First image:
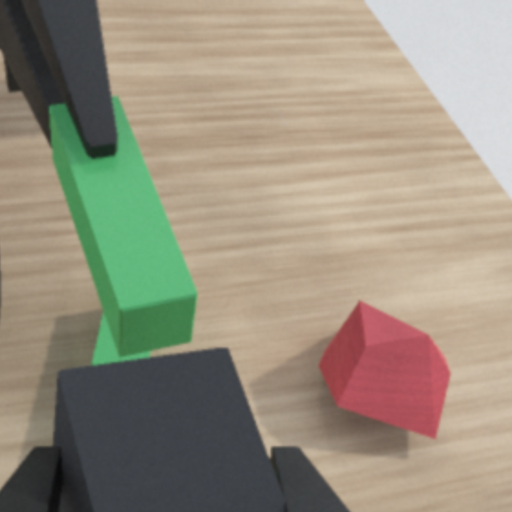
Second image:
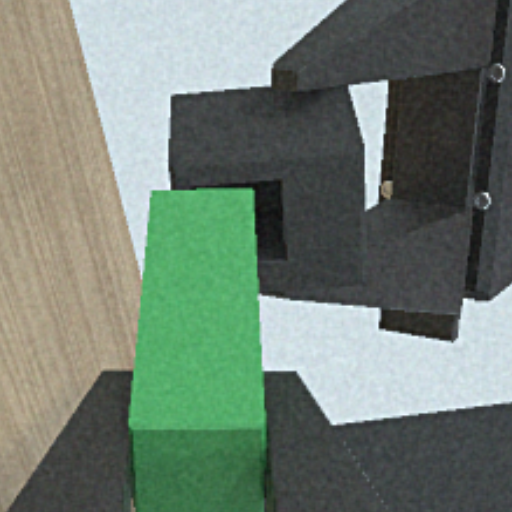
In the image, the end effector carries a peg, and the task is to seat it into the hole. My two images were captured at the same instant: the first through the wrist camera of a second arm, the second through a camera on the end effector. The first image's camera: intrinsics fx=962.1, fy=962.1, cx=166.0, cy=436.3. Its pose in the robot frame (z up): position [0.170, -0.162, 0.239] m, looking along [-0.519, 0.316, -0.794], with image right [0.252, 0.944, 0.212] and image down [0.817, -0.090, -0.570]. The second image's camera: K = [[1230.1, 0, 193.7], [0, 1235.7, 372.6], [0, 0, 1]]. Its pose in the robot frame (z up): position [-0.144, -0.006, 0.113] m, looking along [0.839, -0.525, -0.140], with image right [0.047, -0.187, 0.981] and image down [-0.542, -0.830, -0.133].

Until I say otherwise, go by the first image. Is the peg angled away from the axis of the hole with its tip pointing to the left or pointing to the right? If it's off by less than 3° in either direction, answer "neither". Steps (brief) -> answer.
Tip at (158, 327)
50 mm back along its center line: (98, 166)
If it were straight, that would be at (103, 164)
The difference has a component of 5.9 px to the left
At about 4.18 px/mm, that's 5.9 / 4.18 = 1.4 mm
Its back end leans asin(1.4 / 50) = 2° that way, so its tip points to the right
Final answer: neither
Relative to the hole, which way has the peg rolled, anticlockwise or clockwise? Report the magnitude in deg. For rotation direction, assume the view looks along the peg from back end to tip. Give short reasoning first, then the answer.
Across its tip, its midline runs from (122, 335) to (193, 320)
Matched to the hole, that would run from (122, 333) to (192, 322)
So it's rolled about 4° clockwise
Final answer: Clockwise, 4°
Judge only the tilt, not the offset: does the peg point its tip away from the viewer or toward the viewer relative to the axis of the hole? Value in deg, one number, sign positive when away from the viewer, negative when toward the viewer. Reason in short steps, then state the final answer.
Tip at (158, 327)
50 mm back along its center line: (98, 166)
If it were straight, that would be at (103, 164)
The difference has a component of 0.9 px away from the viewer
At about 3.07 px/mm, that's 0.9 / 3.07 = 0.3 mm
Its back end leans asin(0.3 / 50) = 0° that way
Final answer: 0
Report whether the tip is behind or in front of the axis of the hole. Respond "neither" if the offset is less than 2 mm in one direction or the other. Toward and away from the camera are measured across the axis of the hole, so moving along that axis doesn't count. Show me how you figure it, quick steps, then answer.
The first image: tip at (158, 327), hole at (134, 429)
The second image: tip at (202, 233), hole at (239, 224)
Let g be the gap along the axis, d the offset away from the first image's camera, and s the offset to the right in the first image
s ≈ 10.7 mm
In the first image it looks 19.5 mm out along the axis: 0.87 g - 0.49 d + 0.02 s = 19.5
In the second image it looks -6.3 mm across the axis (right is positive): -0.97 d + 0.26 s = -6.3
Solving: g = 27.4 mm, d = 9.4 mm
Final answer: Behind
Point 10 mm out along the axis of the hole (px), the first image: (122, 387)
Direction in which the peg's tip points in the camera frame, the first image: [0.29, 0.83, -0.49]
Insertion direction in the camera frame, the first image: [0.26, 0.84, -0.48]
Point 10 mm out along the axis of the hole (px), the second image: (240, 249)
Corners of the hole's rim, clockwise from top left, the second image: (191, 188), (280, 180), (285, 259), (199, 267)
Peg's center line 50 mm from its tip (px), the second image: (199, 411)
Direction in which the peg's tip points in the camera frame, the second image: [0.01, -0.57, 0.82]
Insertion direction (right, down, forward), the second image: [0.00, -0.55, 0.83]
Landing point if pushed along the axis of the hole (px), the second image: (202, 165)
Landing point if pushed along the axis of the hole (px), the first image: (193, 435)
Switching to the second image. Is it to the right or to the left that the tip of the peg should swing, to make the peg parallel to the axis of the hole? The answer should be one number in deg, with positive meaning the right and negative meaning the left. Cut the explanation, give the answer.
-1
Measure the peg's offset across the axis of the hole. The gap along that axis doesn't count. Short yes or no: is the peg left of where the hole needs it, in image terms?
Yes
